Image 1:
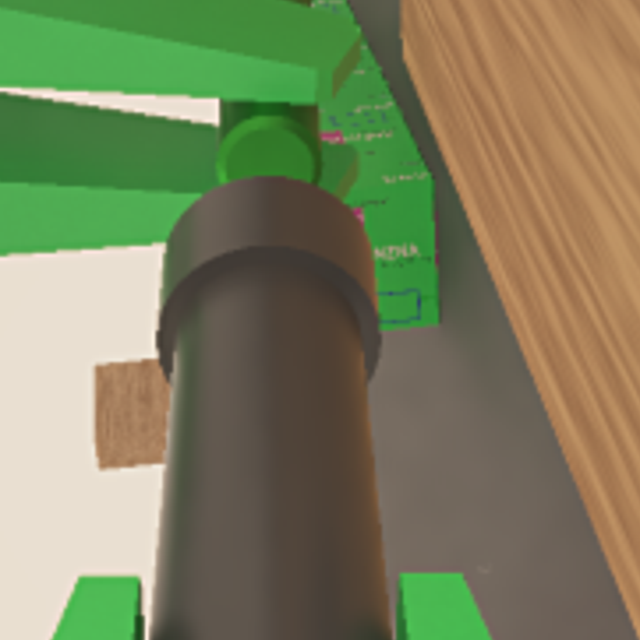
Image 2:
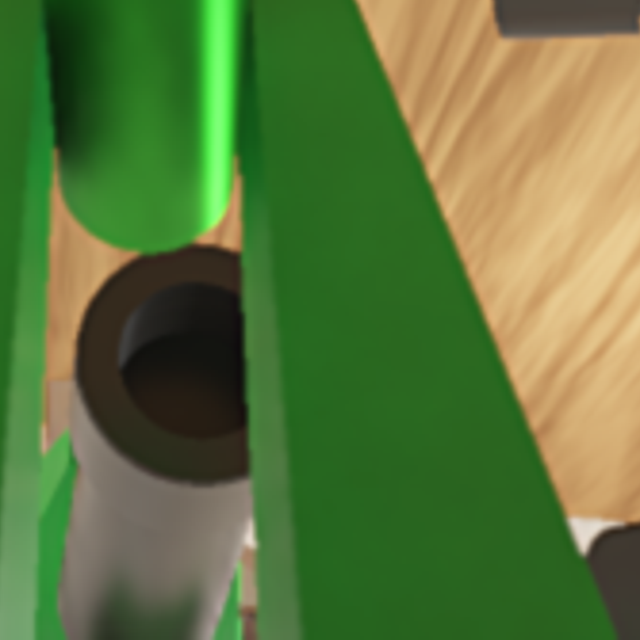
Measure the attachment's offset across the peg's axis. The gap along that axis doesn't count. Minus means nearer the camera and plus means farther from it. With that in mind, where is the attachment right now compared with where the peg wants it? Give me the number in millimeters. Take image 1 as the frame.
-4 mm
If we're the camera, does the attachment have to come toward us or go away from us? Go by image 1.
away from us
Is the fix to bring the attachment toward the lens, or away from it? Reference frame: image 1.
Away from the lens, 4 mm.
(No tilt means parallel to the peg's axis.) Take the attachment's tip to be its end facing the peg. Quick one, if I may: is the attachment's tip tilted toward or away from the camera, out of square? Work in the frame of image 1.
Toward
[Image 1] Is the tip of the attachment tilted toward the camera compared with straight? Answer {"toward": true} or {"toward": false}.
{"toward": true}
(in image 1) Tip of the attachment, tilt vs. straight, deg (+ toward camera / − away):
4°
